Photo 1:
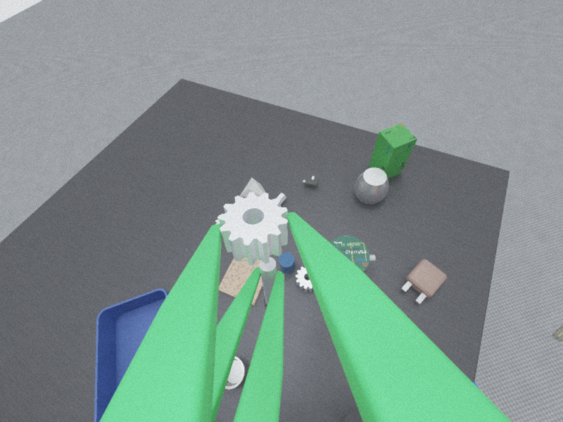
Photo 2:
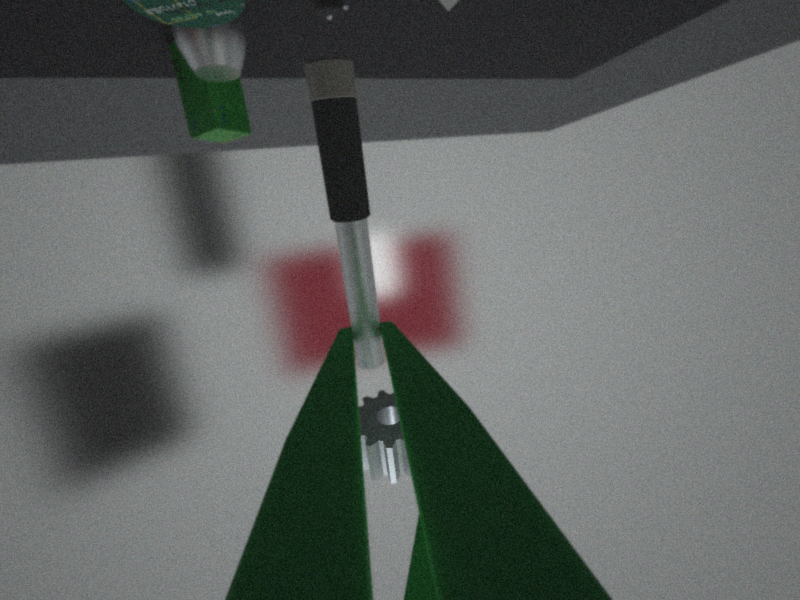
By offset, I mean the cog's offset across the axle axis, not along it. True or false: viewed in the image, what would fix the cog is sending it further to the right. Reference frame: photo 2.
False
